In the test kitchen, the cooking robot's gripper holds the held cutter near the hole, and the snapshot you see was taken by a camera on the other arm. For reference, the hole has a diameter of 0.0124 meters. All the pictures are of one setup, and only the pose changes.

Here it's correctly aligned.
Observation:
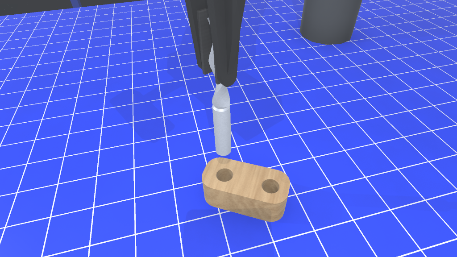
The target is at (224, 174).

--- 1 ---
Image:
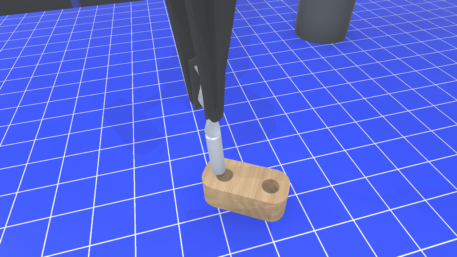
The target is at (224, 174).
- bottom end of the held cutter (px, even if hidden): (218, 170)
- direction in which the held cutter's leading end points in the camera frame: [0.07, 0.70, 0.71]

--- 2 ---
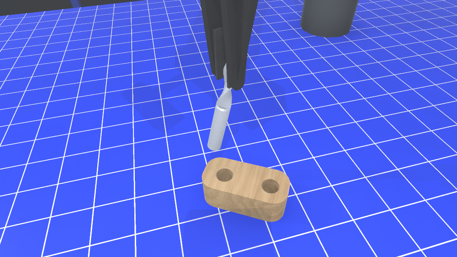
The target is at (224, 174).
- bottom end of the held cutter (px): (213, 146)
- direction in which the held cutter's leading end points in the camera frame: [-0.20, 0.74, 0.64]

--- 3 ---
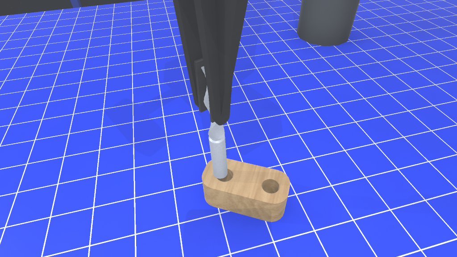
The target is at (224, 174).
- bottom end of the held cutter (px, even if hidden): (220, 173)
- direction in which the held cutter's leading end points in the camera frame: [0.04, 0.71, 0.71]

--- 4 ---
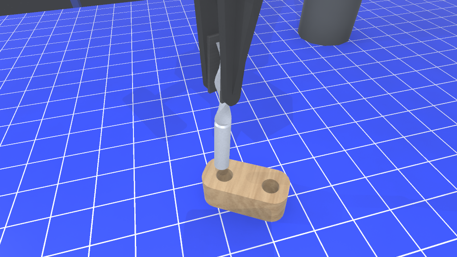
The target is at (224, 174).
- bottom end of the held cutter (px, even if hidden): (221, 165)
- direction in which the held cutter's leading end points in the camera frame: [-0.04, 0.75, 0.66]

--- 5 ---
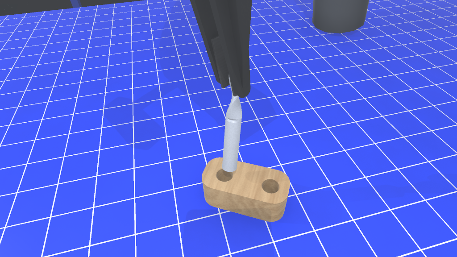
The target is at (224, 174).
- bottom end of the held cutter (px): (229, 168)
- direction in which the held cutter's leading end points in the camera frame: [-0.07, 0.89, 0.46]

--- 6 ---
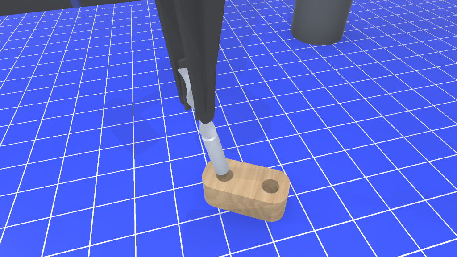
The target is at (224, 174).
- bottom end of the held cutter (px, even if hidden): (222, 170)
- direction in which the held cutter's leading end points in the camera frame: [0.19, 0.68, 0.71]

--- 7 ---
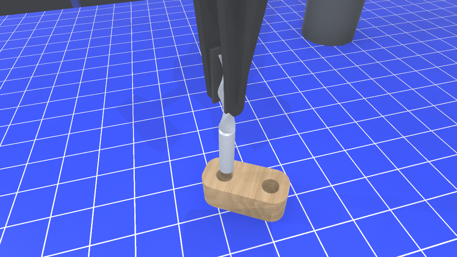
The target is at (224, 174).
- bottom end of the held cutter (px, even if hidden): (226, 168)
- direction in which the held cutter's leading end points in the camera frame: [-0.01, 0.71, 0.70]
